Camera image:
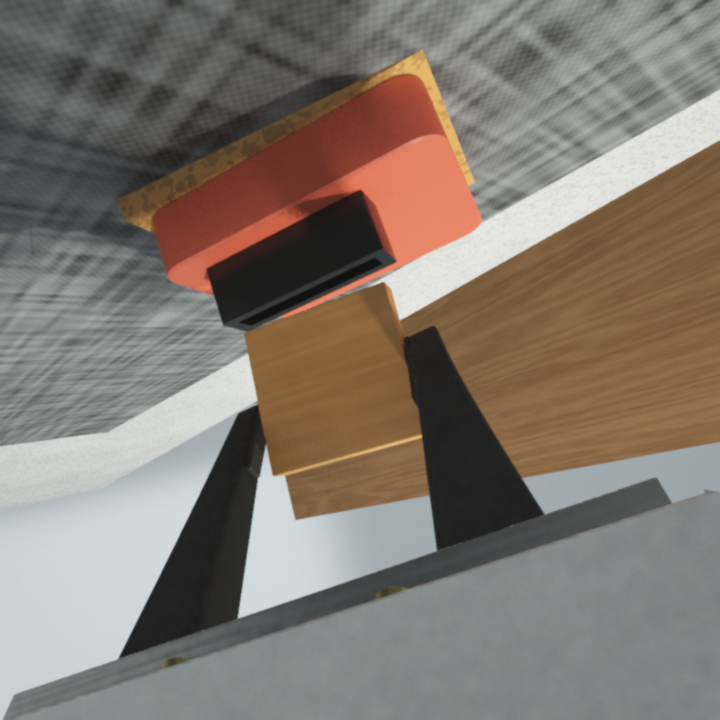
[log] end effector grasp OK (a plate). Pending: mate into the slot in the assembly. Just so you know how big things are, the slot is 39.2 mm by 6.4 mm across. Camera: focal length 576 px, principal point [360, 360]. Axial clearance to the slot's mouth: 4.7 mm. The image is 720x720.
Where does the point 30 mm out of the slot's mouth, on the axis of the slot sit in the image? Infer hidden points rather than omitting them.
[347, 405]
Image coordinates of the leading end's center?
[315, 310]
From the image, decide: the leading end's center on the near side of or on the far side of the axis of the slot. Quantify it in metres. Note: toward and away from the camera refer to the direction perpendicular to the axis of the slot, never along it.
Near side, 0.0001 m
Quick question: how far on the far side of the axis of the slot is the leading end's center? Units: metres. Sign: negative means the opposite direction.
-0.0001
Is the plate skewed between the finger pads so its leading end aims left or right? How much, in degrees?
Right, 6°
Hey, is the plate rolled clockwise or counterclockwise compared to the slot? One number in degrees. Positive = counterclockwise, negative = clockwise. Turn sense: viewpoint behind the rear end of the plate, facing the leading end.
-1
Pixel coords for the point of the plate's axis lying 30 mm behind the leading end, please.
[343, 426]
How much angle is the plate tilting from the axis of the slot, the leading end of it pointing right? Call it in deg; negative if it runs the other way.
5
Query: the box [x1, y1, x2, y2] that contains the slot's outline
[238, 257, 383, 325]
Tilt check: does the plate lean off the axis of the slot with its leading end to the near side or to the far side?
Far side
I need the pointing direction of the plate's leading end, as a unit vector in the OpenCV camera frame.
[-0.24, -0.94, 0.24]
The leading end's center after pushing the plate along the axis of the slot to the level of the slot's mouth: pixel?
[310, 293]
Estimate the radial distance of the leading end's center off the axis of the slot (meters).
0.0002 m
